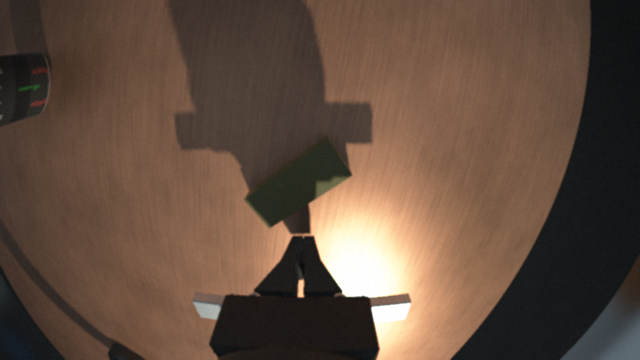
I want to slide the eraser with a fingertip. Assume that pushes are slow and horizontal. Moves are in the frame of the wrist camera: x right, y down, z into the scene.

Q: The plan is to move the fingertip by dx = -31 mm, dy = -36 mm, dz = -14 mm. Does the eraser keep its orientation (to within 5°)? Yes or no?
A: No
